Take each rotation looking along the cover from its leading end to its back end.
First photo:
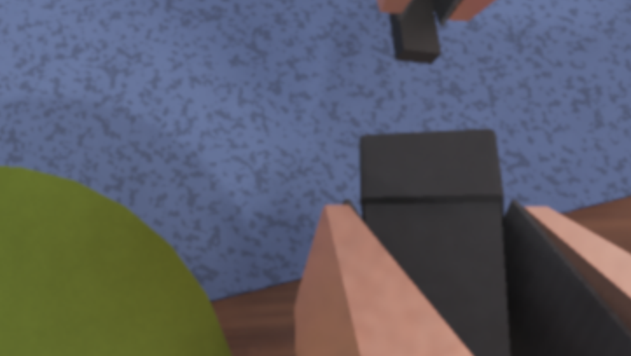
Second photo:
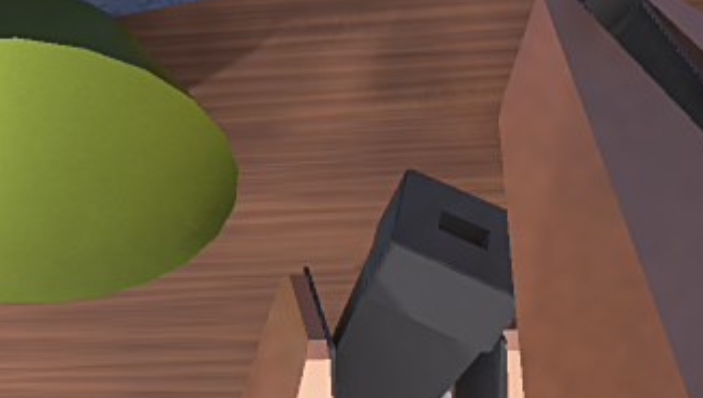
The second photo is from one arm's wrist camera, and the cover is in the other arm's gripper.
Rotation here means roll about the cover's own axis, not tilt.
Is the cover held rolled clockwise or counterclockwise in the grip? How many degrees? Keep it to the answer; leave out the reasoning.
Clockwise, 24°
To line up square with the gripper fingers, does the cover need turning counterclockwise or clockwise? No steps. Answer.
Counterclockwise
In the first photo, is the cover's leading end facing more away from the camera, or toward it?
Away
